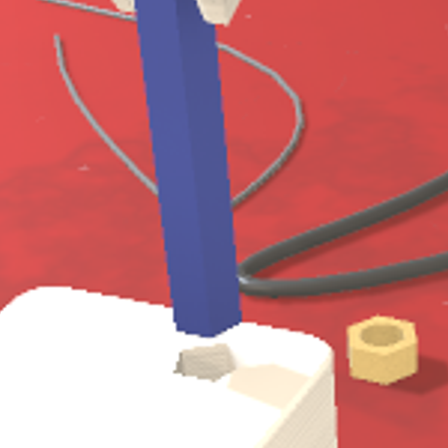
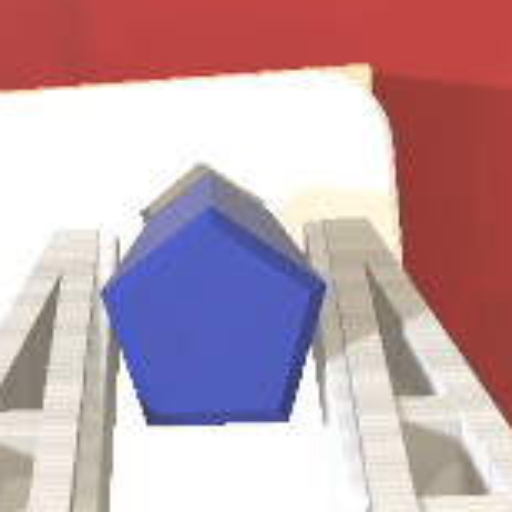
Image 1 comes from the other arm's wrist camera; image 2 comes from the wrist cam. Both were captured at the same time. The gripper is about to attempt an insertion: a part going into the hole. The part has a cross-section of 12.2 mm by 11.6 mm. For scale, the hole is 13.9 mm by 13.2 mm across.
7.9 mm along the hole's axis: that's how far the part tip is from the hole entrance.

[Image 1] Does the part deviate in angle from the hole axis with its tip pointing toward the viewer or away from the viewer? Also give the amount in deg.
0°

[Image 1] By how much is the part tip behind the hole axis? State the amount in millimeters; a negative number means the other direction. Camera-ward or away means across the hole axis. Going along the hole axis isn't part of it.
-0.3

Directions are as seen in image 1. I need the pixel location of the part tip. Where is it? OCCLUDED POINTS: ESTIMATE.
(207, 324)

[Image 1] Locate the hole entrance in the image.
(208, 361)

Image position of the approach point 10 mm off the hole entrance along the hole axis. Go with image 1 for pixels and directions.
(203, 313)

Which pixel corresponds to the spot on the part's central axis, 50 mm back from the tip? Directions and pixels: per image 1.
(178, 49)

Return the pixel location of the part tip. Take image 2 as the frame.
(211, 233)

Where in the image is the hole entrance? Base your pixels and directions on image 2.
(205, 229)

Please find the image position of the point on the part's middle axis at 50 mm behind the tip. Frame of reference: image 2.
(213, 284)

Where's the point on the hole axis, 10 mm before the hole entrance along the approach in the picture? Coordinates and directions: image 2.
(205, 235)

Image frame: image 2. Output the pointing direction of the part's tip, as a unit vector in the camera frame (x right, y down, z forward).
[0.00, 0.07, 1.00]

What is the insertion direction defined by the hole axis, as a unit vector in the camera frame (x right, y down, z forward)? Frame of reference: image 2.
[0.00, 0.07, 1.00]

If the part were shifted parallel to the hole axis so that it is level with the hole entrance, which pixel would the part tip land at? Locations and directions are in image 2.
(211, 228)

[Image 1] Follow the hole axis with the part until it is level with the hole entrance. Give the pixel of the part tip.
(211, 362)

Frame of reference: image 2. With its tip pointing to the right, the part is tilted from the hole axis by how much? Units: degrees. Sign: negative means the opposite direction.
0

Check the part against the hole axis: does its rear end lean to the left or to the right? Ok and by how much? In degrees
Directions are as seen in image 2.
0°
